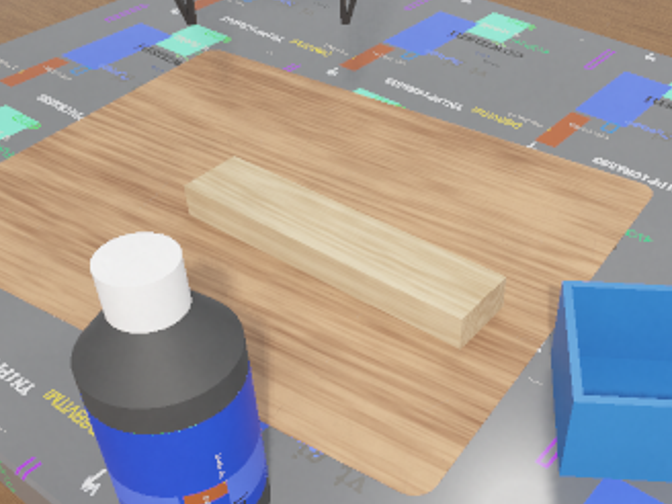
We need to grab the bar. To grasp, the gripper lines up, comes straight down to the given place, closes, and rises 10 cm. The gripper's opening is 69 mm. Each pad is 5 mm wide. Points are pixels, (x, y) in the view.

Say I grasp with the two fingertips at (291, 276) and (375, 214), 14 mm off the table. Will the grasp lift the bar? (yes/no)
yes
